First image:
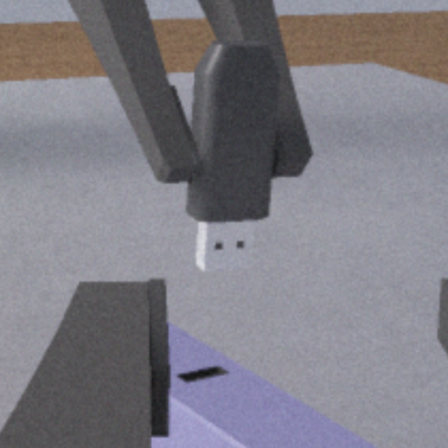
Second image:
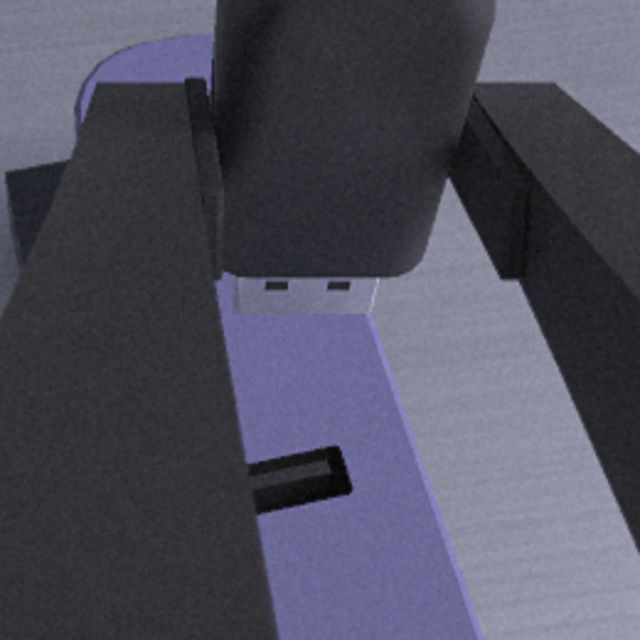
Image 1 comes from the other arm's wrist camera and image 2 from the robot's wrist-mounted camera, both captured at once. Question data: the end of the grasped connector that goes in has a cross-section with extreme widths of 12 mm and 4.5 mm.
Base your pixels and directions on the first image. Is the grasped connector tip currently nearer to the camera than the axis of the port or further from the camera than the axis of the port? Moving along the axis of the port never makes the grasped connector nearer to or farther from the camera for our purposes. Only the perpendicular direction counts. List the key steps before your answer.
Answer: The first image: leading end at x=223, y=266, port at x=202, y=374
The second image: leading end at x=300, y=292, port at x=286, y=481
Let g be the gap along the axis, d the offset away from the first image's camera, and s the offset to the right in the first image
s ≈ 3.2 mm
In the first image it looks 24.2 mm out along the axis: 0.92 g + 0.4 d = 24.2
In the second image it looks 15.9 mm out along the axis: 0.36 g - 0.92 d + 0.15 s = 15.9
Solving: g = 28.7 mm, d = -5.5 mm
Answer: nearer
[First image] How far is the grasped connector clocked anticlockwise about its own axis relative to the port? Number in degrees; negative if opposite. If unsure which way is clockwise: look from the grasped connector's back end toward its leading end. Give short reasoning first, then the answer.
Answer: Across its leading end, its midline runs from x=199, y=268 to x=248, y=264
Matched to the port, that would run from x=202, y=270 to x=245, y=262
So it's rolled about 12° clockwise
Answer: -12
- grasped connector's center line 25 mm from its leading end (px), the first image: x=231, y=158
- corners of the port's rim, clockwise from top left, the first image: x=174, y=375, x=218, y=365, x=231, y=373, x=186, y=383
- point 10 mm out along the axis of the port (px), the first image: x=205, y=334
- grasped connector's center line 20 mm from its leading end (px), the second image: x=321, y=174
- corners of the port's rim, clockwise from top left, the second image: x=217, y=470, x=339, y=443, x=355, y=493, x=231, y=521
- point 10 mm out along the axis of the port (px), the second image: x=294, y=442
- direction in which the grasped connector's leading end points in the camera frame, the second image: [0.00, 0.63, 0.78]
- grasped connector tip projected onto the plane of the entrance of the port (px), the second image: x=275, y=422
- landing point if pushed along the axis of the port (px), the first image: x=215, y=384
